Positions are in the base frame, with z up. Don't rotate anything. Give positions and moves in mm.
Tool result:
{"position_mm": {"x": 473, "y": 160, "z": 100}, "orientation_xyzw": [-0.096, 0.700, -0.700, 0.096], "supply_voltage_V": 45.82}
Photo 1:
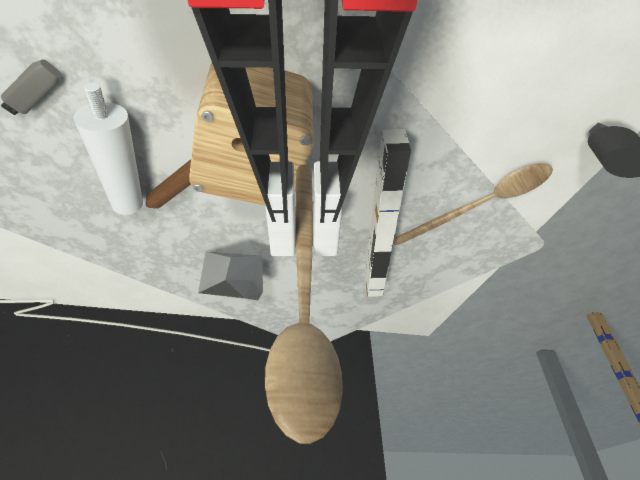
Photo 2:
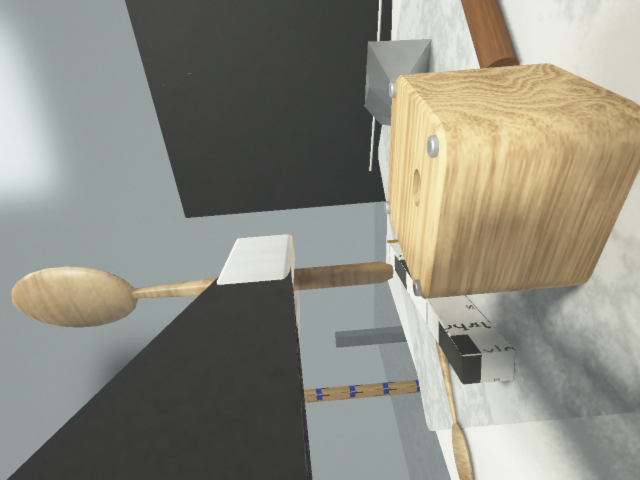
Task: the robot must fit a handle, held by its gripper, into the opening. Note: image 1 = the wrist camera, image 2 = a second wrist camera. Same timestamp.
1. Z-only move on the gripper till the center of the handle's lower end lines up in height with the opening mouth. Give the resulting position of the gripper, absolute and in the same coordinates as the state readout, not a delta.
{"x": 473, "y": 160, "z": 94}

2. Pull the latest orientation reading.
[-0.096, 0.700, -0.700, 0.096]
